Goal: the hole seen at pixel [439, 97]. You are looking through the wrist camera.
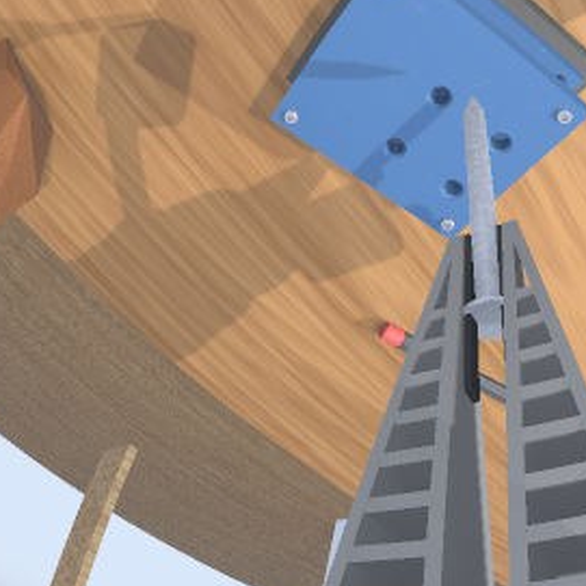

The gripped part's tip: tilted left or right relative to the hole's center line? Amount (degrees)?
left, 9 deg

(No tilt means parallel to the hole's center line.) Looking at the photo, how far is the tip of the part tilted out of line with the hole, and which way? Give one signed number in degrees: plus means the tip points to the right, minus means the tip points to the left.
-9°

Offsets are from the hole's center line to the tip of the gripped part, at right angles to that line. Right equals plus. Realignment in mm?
-9.0 mm

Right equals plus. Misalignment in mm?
9.0 mm

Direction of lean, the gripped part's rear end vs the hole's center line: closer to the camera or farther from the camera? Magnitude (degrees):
farther, 5 deg

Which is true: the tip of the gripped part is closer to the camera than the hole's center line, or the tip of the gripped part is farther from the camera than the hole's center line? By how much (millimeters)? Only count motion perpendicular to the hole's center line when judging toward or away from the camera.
closer, 8.0 mm

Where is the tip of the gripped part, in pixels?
(472, 97)

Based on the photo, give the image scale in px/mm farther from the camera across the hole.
3.0

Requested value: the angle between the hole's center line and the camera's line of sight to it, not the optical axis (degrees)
27 deg

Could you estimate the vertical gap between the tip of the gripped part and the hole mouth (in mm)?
11.2 mm

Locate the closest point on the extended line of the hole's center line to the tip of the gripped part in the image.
(434, 114)

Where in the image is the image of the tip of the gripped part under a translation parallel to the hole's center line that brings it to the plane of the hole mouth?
(475, 81)

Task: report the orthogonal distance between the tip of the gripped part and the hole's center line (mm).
12.0 mm
